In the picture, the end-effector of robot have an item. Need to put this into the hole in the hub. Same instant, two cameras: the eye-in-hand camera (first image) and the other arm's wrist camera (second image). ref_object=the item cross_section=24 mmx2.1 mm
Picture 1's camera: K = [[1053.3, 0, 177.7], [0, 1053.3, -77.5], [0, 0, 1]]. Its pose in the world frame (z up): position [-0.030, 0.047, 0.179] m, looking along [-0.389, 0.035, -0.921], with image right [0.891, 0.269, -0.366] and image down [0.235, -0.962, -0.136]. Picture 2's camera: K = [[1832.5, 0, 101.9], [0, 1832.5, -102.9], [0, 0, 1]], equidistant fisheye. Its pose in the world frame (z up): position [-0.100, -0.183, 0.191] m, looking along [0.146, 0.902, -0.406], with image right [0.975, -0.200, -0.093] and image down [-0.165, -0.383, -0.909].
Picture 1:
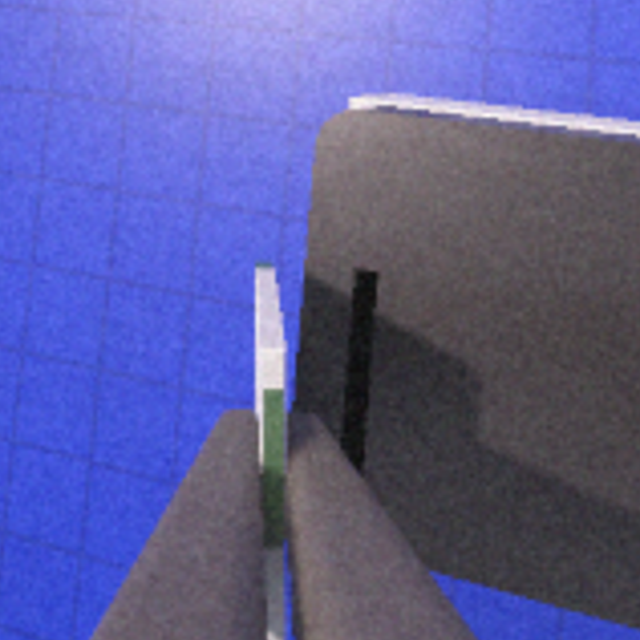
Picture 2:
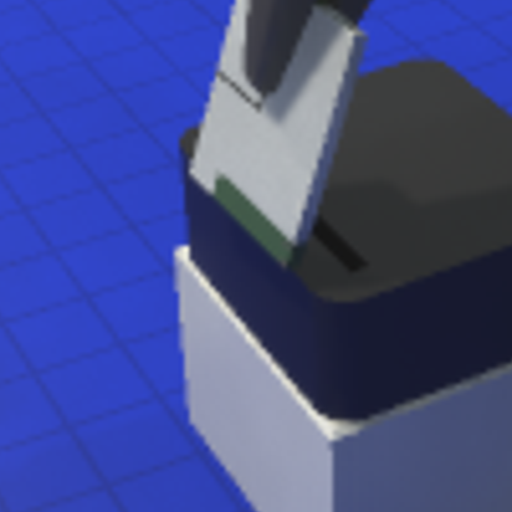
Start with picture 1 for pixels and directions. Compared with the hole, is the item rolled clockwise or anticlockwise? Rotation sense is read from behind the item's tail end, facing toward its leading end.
anticlockwise

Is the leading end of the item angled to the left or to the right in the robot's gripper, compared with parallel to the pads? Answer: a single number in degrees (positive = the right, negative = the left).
0

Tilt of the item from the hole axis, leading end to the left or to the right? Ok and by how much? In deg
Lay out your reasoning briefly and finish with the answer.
Leading end at [264, 368]
30 mm back along its center line: [272, 486]
If it were straight, that would be at [164, 455]
The difference has a component of 103.5 px to the right
At about 11.08 px/mm, that's 103.5 / 11.08 = 9.3 mm
Its tail end leans asin(9.3 / 30) = 18° that way, so its leading end points to the left
Answer: left, 18°

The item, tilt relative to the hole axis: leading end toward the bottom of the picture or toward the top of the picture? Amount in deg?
up, 4°
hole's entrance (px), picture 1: [357, 381]
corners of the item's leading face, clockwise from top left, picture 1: [254, 259], [273, 260], [273, 478], [255, 478]
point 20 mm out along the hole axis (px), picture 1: [314, 437]
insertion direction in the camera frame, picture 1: [0.37, 0.14, 0.92]
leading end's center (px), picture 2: [242, 220]
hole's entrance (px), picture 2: [313, 222]
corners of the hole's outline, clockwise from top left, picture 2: [262, 180], [280, 175], [369, 266], [350, 273]
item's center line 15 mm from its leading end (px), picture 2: [271, 116]
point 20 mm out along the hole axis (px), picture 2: [307, 90]
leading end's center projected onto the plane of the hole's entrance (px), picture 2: [243, 244]
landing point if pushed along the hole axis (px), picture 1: [273, 360]
